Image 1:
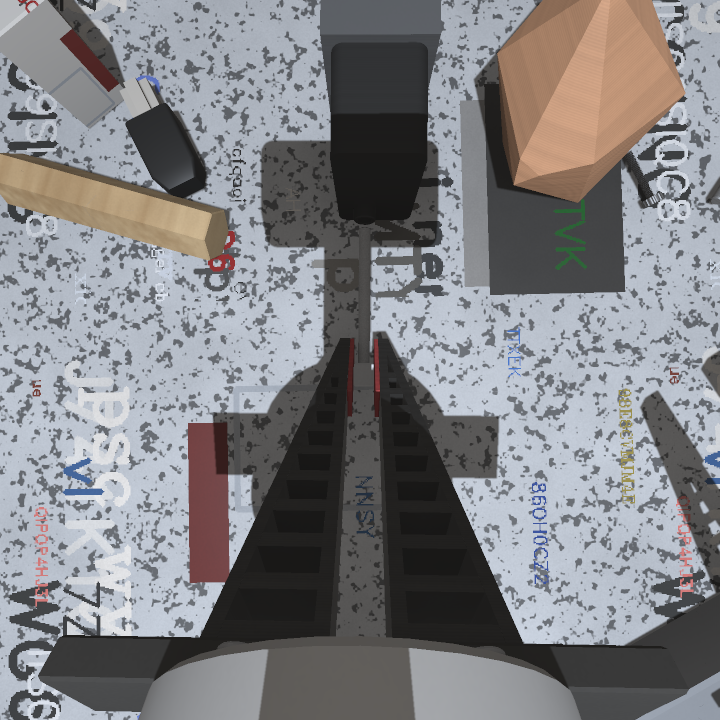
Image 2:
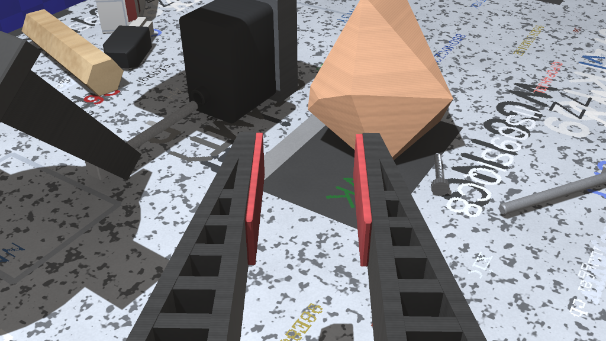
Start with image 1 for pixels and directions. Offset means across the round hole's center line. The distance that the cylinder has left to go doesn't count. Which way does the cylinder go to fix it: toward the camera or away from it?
Toward the camera, 2.4 mm.
